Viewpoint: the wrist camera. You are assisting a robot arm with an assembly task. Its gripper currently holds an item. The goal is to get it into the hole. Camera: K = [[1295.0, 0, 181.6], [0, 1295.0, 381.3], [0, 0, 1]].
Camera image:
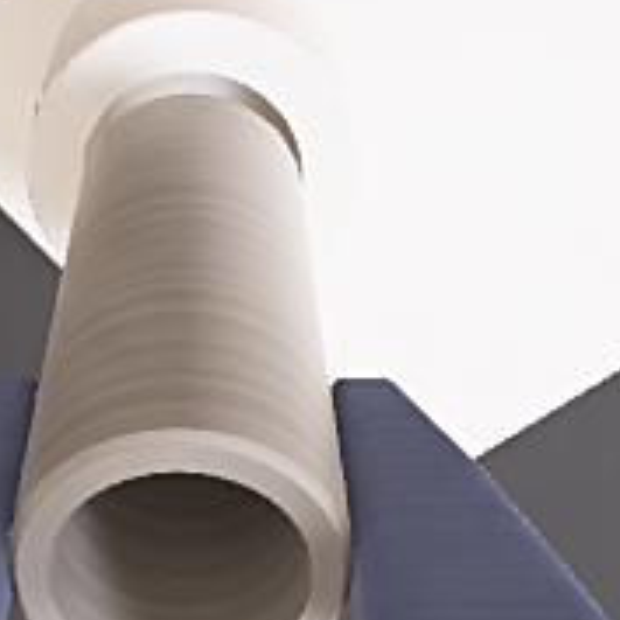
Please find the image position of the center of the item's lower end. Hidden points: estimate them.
[190, 199]
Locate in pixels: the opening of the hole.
[192, 178]
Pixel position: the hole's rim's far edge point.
[189, 276]
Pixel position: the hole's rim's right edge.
[302, 181]
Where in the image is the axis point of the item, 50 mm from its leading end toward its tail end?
[183, 457]
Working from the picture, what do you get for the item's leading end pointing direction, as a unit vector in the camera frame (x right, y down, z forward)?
[0.02, -0.54, 0.84]
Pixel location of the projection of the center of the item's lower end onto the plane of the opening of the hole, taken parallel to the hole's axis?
[191, 177]
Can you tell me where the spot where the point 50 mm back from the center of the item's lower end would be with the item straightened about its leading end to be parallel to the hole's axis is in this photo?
[183, 457]
